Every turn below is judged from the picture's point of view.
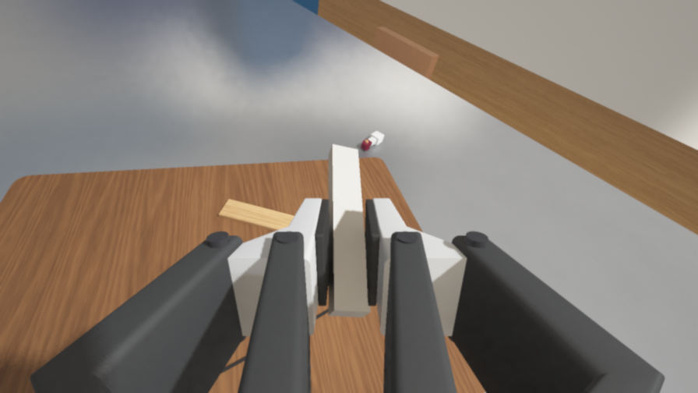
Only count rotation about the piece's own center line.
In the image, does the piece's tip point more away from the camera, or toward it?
away
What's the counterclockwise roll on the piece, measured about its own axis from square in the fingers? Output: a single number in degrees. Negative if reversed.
-19
